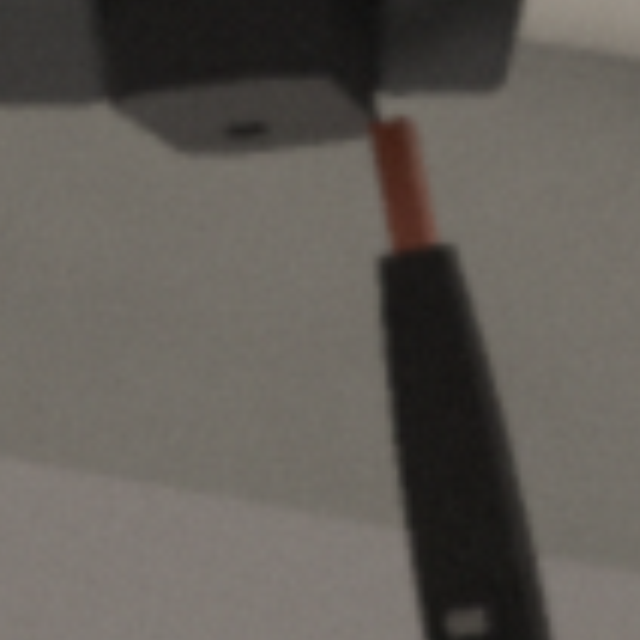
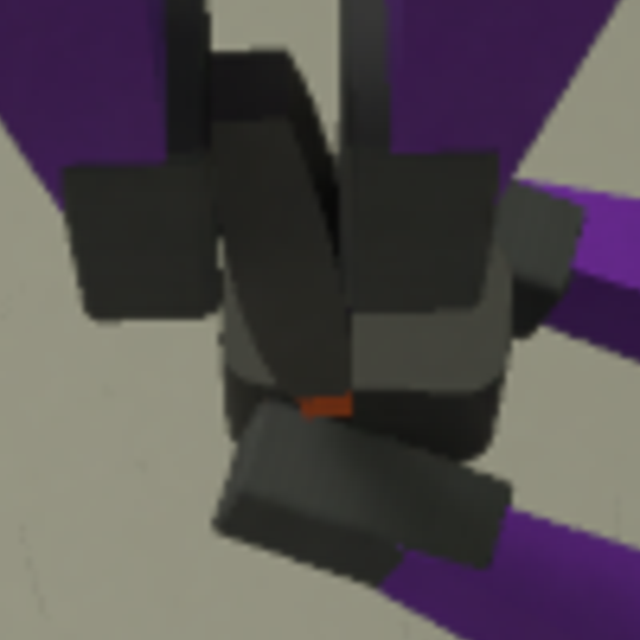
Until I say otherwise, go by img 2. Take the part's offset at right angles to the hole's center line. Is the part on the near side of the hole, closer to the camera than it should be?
Yes
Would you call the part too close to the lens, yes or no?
Yes
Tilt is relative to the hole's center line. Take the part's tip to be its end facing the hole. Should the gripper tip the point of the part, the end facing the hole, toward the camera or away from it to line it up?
Toward the camera
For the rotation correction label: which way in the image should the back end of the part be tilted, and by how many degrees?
Right, 4°
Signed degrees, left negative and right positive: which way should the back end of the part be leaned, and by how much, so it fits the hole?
+4°
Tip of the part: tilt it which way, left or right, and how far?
4° to the left
